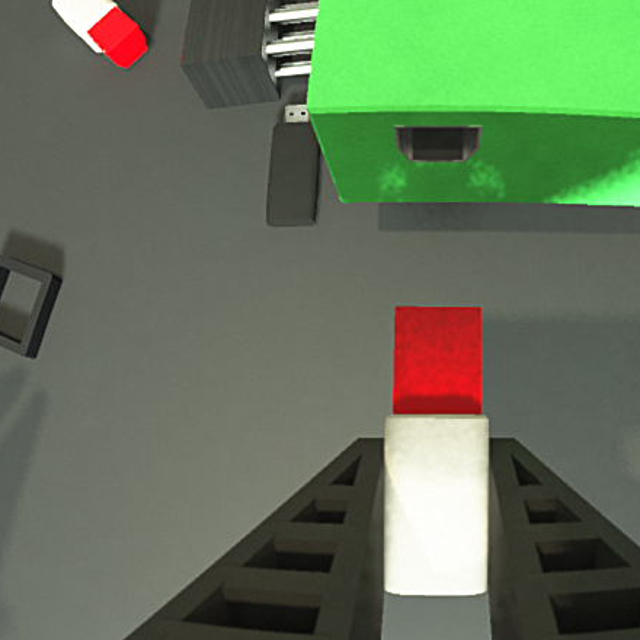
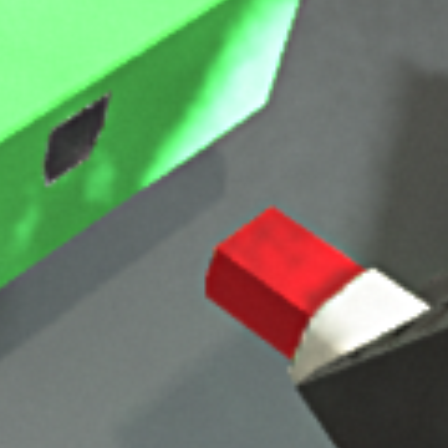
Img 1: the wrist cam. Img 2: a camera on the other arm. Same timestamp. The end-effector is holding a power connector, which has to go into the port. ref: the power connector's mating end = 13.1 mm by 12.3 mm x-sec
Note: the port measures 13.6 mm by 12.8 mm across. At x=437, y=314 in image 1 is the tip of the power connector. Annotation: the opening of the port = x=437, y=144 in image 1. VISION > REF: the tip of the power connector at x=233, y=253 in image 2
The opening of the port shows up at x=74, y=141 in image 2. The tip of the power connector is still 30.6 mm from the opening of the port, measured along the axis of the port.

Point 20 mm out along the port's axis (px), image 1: x=438, y=252
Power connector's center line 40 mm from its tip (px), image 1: x=435, y=564
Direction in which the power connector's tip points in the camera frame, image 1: [0.01, -0.98, 0.22]
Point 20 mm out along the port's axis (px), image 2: x=175, y=213
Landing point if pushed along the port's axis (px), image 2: x=74, y=141
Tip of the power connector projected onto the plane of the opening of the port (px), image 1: x=437, y=144
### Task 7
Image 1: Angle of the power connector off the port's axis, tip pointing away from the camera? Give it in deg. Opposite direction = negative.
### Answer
0
